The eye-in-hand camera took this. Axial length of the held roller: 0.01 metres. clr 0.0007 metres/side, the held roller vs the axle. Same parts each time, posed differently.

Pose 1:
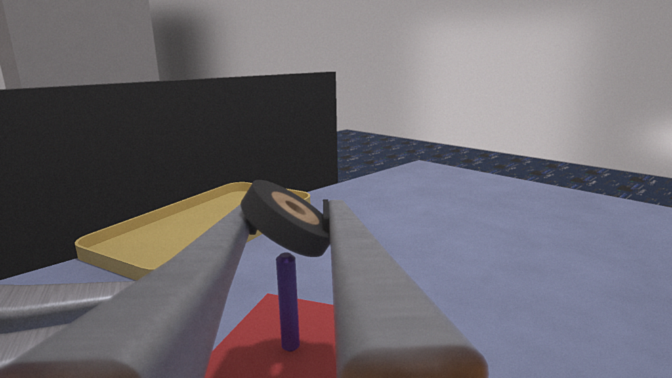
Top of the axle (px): (285,254)
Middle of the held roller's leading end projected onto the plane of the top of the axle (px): (284,259)
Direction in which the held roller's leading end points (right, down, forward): [-0.55, 0.82, 0.17]
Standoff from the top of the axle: 1.39 cm

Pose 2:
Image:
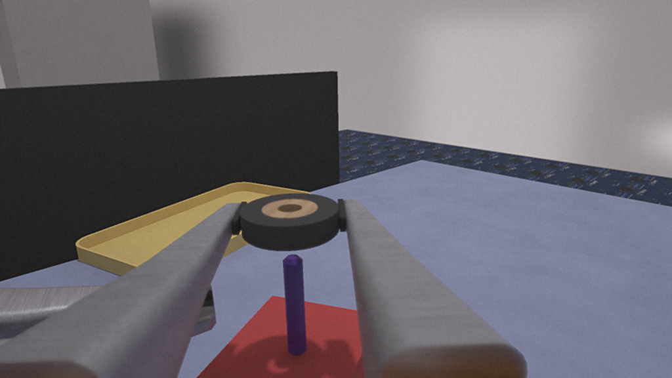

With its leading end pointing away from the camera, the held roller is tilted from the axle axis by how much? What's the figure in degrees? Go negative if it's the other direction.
0
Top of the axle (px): (292,256)
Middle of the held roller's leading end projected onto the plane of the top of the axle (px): (292,256)
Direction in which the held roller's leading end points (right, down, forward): [0.02, 0.96, 0.29]
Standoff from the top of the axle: 1.10 cm

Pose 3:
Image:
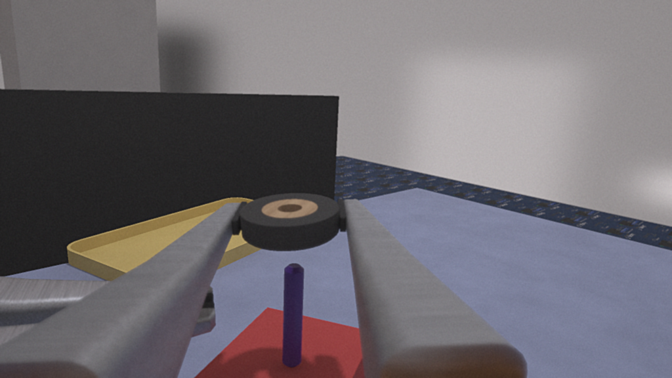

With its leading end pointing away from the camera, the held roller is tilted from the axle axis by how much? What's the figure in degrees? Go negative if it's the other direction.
3
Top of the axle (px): (294,265)
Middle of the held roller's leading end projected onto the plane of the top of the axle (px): (290,265)
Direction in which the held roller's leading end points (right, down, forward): [0.02, 0.96, 0.29]
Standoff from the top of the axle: 1.45 cm

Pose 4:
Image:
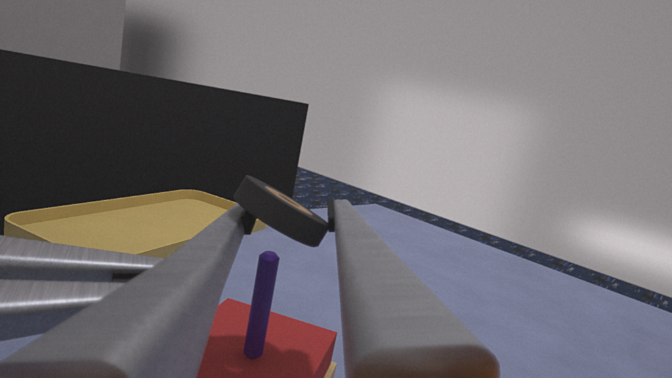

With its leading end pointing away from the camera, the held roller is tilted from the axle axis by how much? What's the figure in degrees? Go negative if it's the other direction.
-9
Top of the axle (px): (270,252)
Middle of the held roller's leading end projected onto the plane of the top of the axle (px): (270,251)
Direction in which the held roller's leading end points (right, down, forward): [-0.52, 0.85, 0.00]
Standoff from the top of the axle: 1.25 cm

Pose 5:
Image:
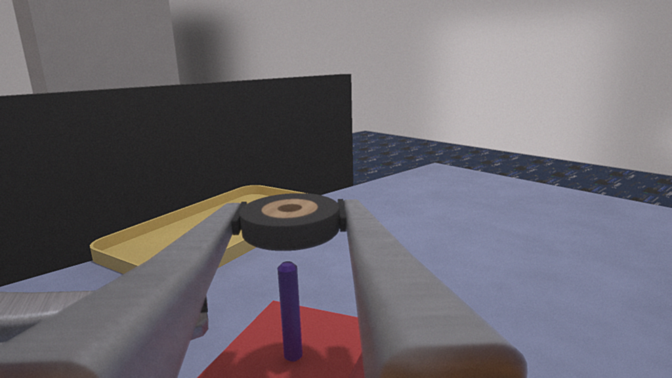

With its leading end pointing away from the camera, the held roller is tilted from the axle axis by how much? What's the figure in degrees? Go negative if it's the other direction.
0
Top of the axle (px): (287,263)
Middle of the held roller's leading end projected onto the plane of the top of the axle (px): (293,264)
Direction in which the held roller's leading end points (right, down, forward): [0.03, 0.96, 0.29]
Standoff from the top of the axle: 1.45 cm

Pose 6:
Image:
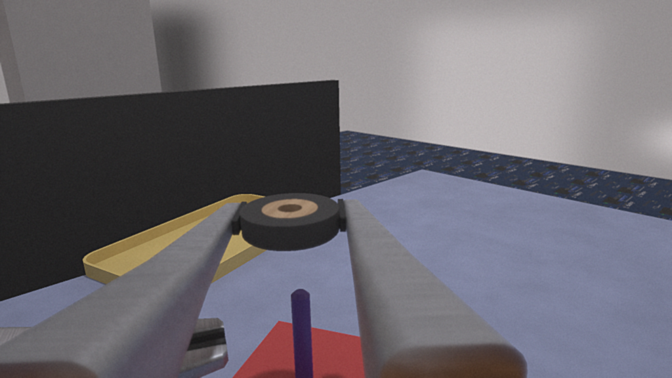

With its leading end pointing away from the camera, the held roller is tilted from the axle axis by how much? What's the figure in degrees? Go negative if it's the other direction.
0
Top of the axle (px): (300,291)
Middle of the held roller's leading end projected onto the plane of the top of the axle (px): (294,294)
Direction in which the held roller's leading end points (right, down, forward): [0.02, 0.96, 0.29]
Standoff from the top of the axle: 2.81 cm

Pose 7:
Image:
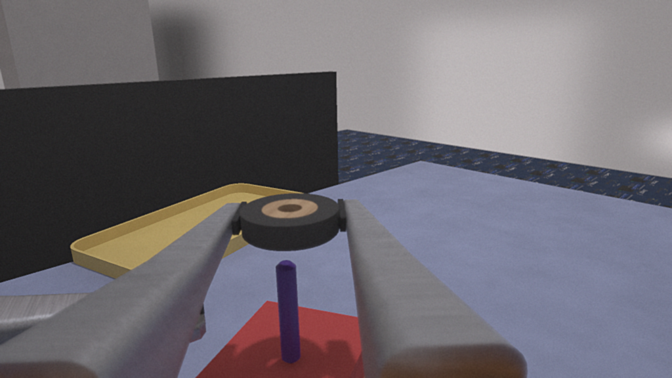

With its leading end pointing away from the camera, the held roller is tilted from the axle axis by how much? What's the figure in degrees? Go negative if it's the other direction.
0
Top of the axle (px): (285,262)
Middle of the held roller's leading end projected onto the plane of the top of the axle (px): (292,257)
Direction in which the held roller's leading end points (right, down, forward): [0.02, 0.96, 0.29]
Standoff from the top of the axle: 1.14 cm
